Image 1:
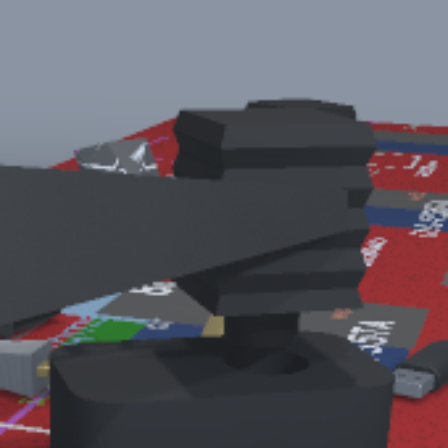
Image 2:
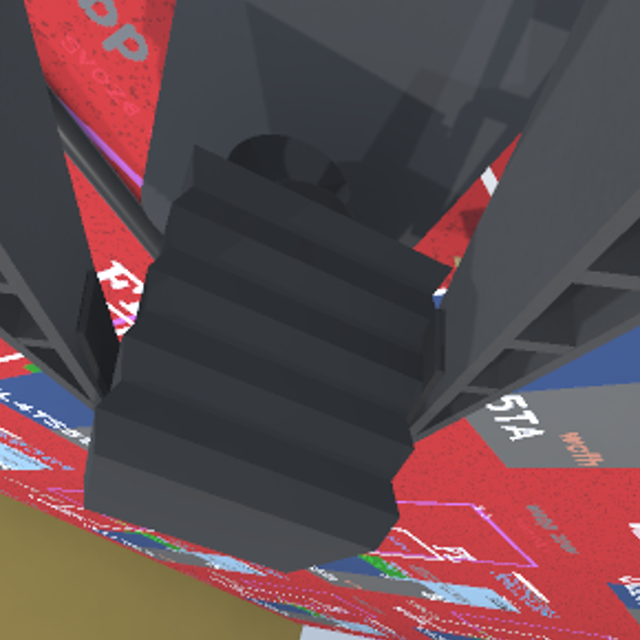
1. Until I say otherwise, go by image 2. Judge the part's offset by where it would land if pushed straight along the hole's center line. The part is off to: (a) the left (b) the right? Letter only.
b
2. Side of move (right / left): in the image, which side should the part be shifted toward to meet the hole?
Left
